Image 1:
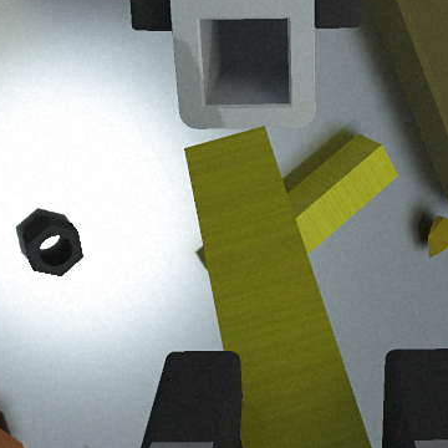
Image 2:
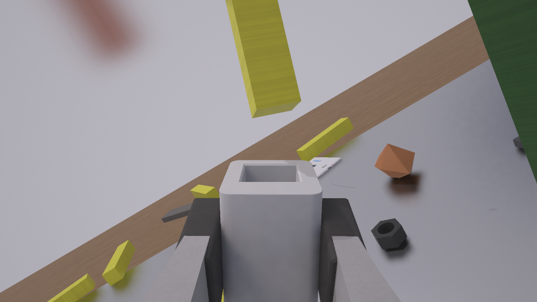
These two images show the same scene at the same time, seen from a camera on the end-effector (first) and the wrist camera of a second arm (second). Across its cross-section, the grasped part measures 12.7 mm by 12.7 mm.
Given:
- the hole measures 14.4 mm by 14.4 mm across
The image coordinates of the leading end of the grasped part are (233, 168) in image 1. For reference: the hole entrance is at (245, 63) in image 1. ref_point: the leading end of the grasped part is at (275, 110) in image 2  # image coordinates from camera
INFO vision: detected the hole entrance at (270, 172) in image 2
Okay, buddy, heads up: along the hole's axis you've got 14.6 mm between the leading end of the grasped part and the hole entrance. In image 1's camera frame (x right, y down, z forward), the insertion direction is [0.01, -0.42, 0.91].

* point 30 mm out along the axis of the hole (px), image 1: (229, 116)
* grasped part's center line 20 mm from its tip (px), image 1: (257, 255)
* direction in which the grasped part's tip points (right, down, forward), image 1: [-0.22, -0.65, 0.72]
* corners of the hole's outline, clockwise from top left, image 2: (245, 164), (296, 164), (300, 181), (240, 181)
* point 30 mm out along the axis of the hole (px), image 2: (270, 53)
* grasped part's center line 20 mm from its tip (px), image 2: (260, 44)
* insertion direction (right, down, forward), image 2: [0.00, 0.97, 0.25]
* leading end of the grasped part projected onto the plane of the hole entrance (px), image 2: (275, 158)
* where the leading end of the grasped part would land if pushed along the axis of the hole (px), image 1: (241, 138)
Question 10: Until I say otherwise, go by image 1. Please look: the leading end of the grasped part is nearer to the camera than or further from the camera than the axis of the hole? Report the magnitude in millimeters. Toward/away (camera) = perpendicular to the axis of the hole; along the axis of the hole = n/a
13.0 mm further
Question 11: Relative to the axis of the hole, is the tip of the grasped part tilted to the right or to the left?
left
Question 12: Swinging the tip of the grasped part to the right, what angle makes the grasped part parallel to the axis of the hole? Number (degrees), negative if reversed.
17
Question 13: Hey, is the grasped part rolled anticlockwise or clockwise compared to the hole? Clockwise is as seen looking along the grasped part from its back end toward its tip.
anticlockwise
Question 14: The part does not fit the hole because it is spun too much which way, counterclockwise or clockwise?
counterclockwise
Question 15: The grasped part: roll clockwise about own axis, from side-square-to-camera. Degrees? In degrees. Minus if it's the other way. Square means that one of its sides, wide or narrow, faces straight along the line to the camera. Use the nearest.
-2
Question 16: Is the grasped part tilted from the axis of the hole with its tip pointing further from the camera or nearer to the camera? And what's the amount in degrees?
13 degrees nearer
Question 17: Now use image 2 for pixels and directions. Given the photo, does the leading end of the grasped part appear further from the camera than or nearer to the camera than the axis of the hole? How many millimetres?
13.2 mm further
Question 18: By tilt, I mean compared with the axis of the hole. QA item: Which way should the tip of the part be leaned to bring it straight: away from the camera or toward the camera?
The tip should be leaned 18° away from the camera.
